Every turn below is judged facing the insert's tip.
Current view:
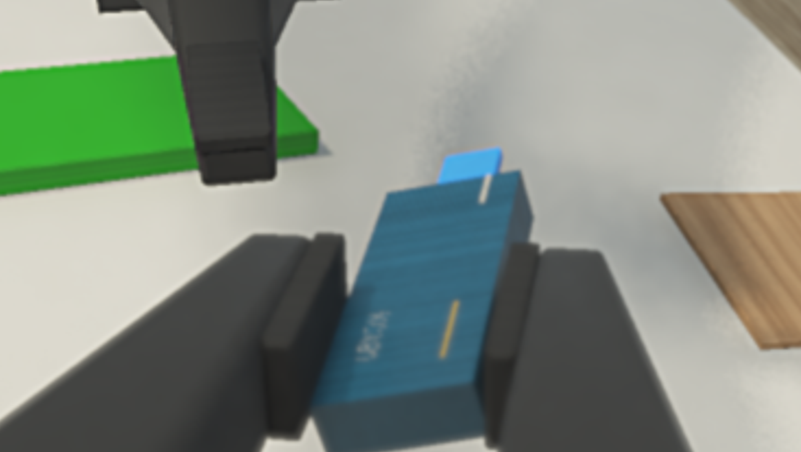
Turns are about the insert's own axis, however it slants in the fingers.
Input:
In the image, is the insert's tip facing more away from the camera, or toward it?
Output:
away
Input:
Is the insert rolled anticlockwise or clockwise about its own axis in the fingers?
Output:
clockwise
